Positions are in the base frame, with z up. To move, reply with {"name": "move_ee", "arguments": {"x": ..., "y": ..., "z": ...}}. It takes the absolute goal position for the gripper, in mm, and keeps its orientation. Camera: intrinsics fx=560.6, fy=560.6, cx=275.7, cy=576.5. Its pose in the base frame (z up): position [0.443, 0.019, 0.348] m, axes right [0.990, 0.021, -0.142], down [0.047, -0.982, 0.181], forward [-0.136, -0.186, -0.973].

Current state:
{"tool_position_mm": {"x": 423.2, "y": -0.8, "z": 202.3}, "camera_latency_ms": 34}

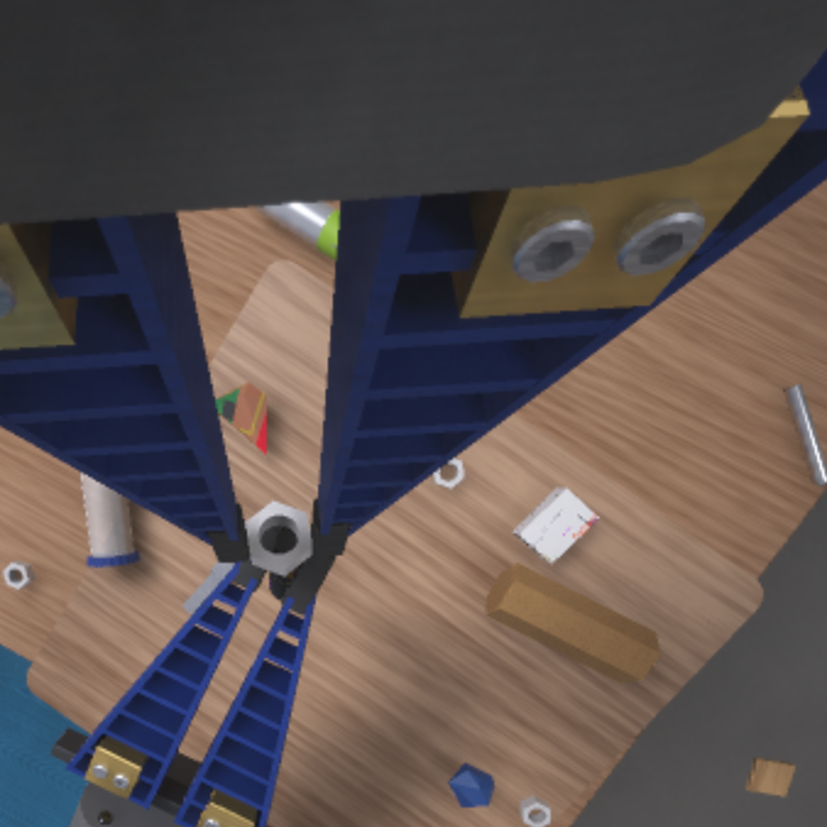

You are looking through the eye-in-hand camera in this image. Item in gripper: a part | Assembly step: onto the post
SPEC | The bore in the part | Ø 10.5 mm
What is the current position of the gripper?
{"x": 423.2, "y": -0.8, "z": 202.3}

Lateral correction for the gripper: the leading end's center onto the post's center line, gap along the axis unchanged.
{"name": "move_ee", "arguments": {"x": 427.3, "y": 0.2, "z": 201.4}}

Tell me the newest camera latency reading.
34 ms
